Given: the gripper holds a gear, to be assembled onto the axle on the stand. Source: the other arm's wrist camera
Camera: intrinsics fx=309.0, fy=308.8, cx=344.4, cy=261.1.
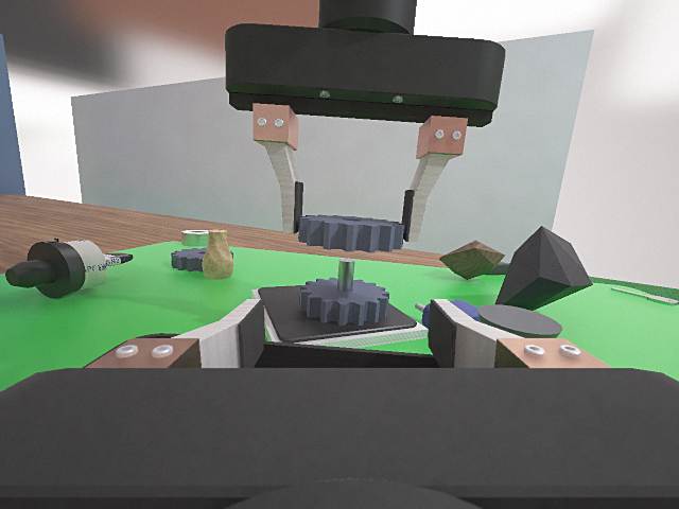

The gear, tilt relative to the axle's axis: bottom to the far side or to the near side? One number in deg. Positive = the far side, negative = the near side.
0
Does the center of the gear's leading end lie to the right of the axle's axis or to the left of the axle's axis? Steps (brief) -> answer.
Bottom at [350, 242], axle at [347, 260]
Gap along the axis ≈ 14.6 mm
Pushed straight on, it lands at [348, 268]
Its miss has a component of 1.9 px right
Scale that way ≈ 1.67 px/mm
Offset = 1.9 / 1.67 = 1.1 mm
Answer: right
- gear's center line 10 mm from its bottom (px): [351, 224]
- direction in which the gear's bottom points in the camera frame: [-0.07, 0.97, 0.21]
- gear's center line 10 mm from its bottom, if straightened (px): [351, 224]
